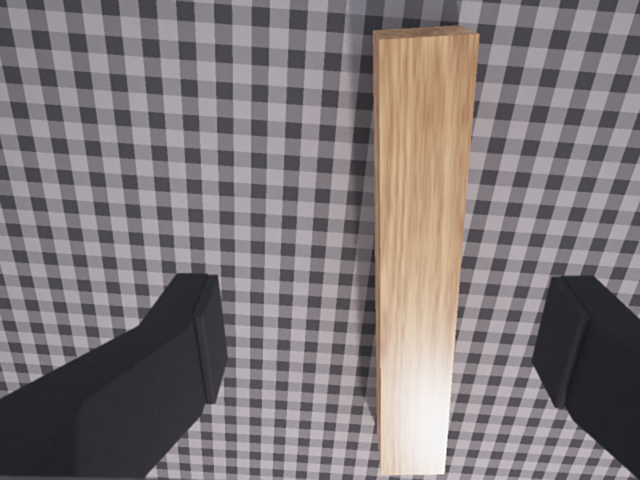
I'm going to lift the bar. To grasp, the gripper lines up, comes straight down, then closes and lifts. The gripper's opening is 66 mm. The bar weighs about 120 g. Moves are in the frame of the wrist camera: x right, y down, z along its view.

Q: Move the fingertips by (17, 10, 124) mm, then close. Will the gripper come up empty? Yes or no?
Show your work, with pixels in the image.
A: Open fingertips: (311, 298) and (458, 299)
Their height above the table: 15 mm
Way in: clear.
The fingers overlap it by 15 mm from their tips.
Width at the pads: 32 mm
Once gripped, the pads press on it head-on.
Weight: about 120 g
Center of mass: (413, 286), 7 mm horizontally from the middle of where it's gripped
The pads can hold that.
Answer: No
